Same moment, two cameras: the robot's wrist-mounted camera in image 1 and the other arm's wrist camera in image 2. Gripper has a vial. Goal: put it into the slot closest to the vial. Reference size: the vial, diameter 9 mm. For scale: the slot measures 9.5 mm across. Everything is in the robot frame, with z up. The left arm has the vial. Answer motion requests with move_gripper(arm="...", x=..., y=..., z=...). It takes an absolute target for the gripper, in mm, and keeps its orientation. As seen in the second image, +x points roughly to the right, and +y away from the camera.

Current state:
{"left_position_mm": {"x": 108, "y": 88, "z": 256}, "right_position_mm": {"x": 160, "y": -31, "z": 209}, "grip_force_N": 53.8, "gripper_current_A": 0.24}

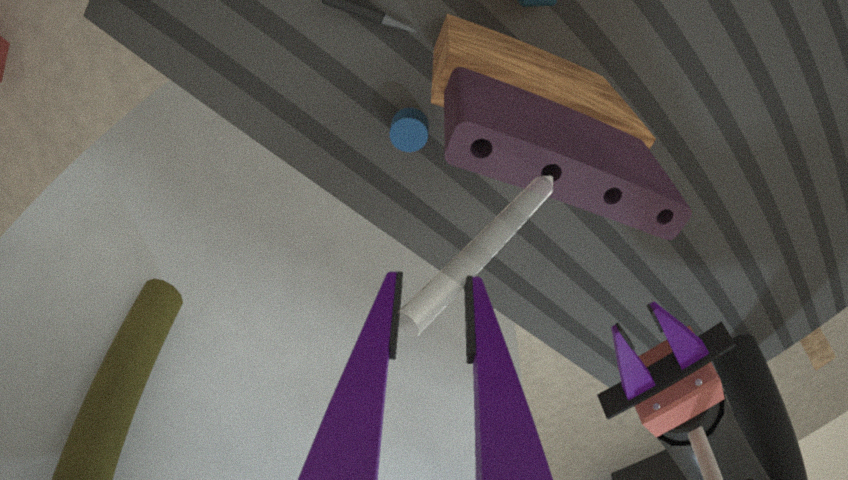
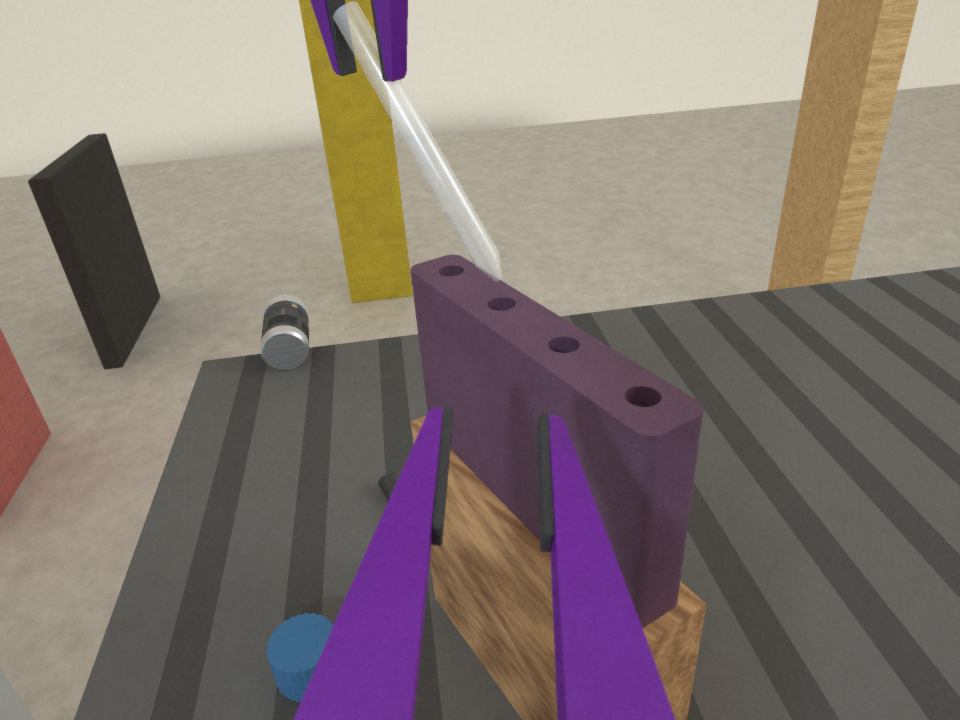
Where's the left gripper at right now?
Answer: {"x": 108, "y": 88, "z": 256}
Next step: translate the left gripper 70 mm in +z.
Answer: move_gripper(arm="left", x=108, y=88, z=326)
